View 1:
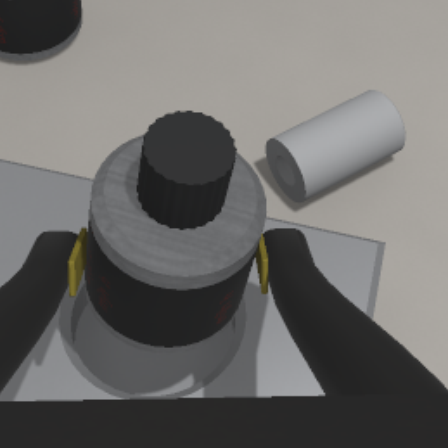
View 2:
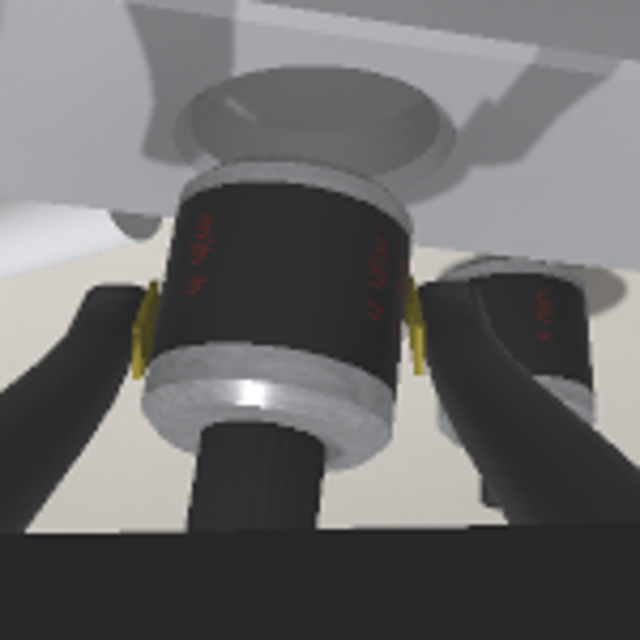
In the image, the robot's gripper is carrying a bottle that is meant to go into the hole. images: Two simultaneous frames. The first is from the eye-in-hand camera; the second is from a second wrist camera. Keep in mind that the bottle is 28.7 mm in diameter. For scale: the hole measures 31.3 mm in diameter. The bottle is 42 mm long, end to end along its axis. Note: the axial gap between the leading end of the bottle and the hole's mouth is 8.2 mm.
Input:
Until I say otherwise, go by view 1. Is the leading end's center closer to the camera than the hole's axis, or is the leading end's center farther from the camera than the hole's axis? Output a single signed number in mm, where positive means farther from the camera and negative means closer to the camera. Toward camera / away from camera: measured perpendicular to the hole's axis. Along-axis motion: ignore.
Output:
0.9

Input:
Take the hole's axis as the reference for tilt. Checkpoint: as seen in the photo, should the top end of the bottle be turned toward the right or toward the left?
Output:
left

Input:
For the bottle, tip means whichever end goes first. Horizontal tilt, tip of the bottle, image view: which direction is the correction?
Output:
Right

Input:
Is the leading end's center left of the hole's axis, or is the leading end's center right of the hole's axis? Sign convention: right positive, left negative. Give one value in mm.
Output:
2.1

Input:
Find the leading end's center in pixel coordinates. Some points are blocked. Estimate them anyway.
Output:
(163, 287)

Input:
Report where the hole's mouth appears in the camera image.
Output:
(153, 313)

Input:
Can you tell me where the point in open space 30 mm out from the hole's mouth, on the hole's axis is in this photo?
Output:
(148, 227)

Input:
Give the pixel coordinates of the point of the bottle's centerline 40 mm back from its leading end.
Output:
(188, 155)

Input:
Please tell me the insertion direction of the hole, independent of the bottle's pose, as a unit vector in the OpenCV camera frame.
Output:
[-0.04, 0.62, 0.78]

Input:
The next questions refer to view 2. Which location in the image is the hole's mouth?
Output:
(315, 140)

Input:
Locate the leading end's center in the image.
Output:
(298, 202)

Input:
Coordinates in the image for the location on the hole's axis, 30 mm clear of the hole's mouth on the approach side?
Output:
(312, 368)

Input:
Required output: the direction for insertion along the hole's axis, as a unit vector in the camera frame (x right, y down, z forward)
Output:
[-0.01, -0.87, 0.50]

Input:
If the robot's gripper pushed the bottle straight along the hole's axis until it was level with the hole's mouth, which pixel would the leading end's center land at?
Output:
(299, 144)

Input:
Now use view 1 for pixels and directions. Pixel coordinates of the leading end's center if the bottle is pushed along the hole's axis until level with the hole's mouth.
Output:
(163, 308)
